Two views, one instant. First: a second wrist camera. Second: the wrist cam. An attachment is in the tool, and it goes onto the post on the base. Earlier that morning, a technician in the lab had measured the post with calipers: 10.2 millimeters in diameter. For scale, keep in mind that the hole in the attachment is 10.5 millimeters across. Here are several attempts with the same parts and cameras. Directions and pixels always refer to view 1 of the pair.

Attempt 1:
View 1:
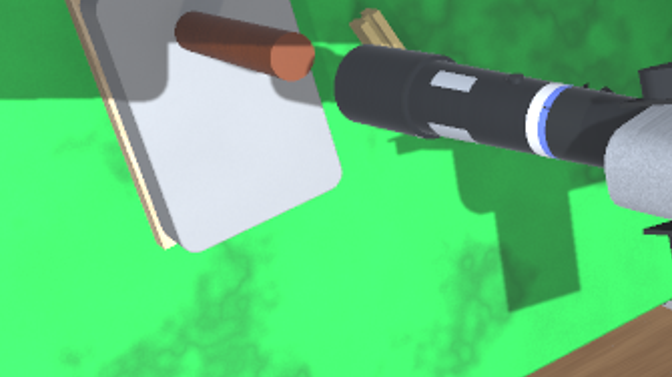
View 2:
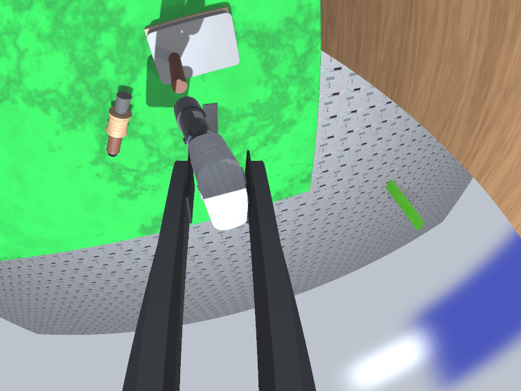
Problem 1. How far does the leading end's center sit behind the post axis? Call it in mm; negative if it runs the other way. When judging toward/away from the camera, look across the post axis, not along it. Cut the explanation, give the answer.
0.6
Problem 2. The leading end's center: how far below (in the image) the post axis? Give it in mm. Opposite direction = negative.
1.5
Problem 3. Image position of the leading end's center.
(363, 83)
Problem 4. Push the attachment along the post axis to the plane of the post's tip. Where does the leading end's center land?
(293, 64)
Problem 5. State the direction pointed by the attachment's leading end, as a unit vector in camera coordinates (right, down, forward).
[-0.58, -0.19, 0.79]
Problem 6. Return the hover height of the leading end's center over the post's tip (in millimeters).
30.6 mm

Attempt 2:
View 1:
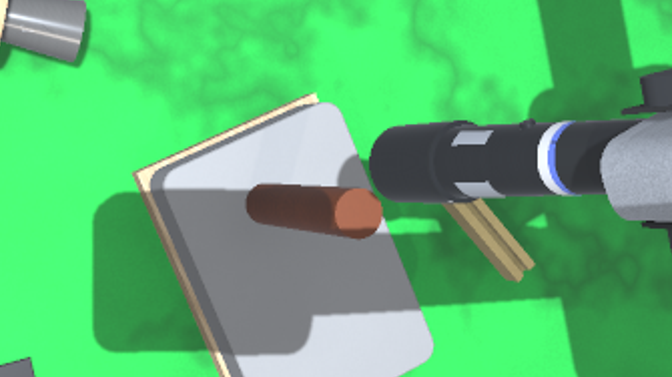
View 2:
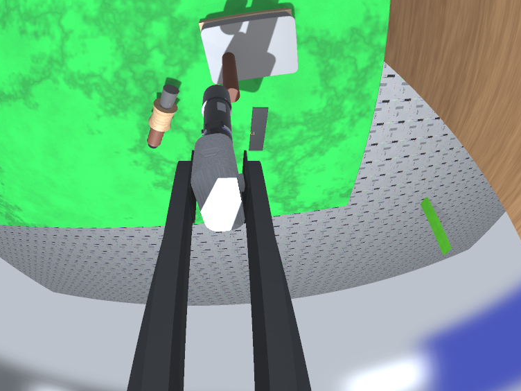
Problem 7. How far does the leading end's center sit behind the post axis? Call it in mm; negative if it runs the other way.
3.2
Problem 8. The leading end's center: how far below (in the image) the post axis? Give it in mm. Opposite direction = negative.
-10.0
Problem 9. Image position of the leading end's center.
(400, 164)
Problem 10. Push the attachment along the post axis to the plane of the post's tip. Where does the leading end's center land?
(376, 164)
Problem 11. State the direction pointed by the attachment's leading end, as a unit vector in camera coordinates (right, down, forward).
[-0.48, 0.01, 0.88]
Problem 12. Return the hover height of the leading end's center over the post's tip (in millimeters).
11.3 mm

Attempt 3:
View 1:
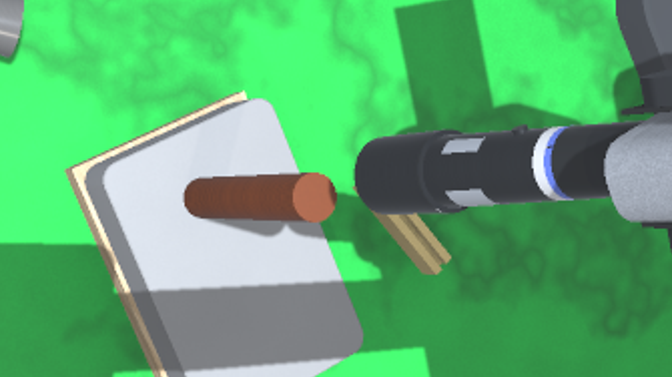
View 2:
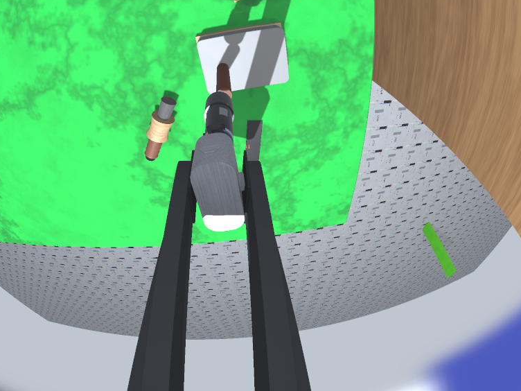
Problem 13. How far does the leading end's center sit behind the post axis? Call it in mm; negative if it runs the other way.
3.4
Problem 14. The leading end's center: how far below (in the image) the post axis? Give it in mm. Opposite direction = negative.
-3.9
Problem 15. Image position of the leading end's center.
(384, 175)
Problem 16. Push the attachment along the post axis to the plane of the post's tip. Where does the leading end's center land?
(329, 177)
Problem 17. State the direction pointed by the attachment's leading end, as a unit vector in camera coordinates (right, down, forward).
[-0.52, 0.04, 0.85]
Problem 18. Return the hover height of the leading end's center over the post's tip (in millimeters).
21.5 mm

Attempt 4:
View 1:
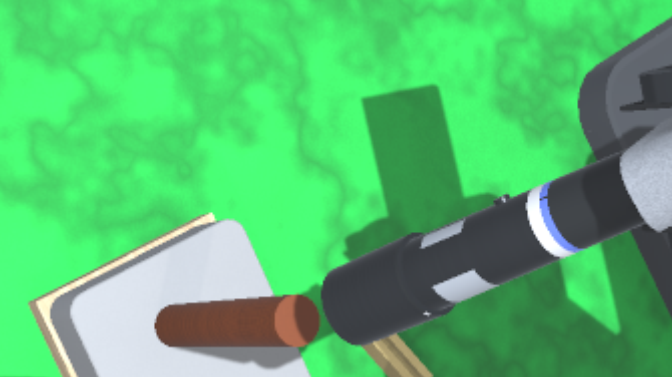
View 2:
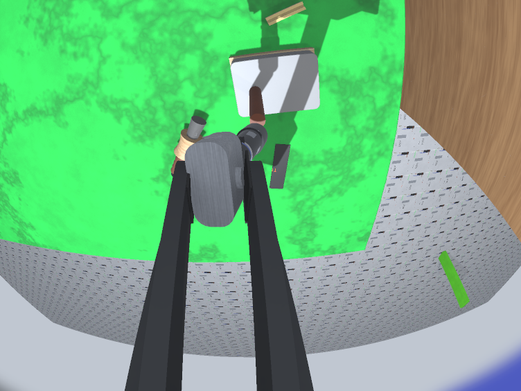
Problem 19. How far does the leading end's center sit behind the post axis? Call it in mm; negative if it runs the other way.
-0.6
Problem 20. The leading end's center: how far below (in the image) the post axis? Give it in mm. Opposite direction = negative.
-2.1
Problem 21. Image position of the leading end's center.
(350, 306)
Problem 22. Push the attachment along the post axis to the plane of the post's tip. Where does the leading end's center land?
(294, 309)
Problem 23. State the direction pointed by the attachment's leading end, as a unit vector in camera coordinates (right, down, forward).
[-0.64, 0.37, 0.68]
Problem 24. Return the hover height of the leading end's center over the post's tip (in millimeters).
20.4 mm
